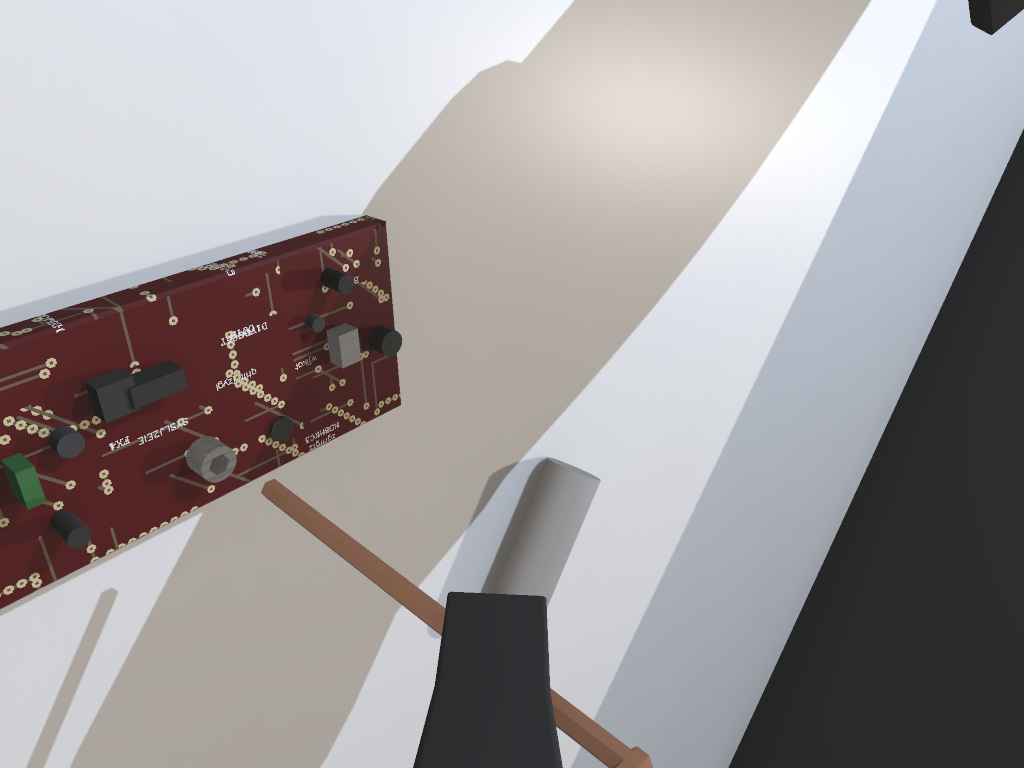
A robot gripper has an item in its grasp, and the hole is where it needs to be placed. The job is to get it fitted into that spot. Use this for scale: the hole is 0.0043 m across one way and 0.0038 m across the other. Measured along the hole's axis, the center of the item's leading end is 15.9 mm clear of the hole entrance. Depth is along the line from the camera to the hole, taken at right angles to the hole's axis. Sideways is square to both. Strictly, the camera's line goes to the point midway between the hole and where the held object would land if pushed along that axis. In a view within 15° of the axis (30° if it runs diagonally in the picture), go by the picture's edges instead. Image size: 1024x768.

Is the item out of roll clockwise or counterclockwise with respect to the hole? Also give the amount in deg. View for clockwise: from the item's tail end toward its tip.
5° clockwise
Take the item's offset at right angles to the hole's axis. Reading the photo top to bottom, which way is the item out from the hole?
Toward the top
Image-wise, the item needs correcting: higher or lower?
Lower
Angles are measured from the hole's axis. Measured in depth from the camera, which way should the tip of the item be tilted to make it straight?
Away from the camera
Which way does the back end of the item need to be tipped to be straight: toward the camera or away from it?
The back end needs to be tipped toward the camera.
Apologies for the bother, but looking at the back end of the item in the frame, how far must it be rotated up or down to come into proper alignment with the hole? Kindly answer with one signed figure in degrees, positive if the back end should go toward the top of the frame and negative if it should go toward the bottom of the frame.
+2°
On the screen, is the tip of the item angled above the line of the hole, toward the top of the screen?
Yes
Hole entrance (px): (219,464)
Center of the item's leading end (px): (269,487)
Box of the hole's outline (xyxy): [209, 454, 228, 474]
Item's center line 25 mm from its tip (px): (358,556)
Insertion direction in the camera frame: [-0.74, -0.32, 0.59]
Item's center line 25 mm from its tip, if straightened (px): (357,548)
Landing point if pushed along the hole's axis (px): (221,454)
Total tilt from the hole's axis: 4°
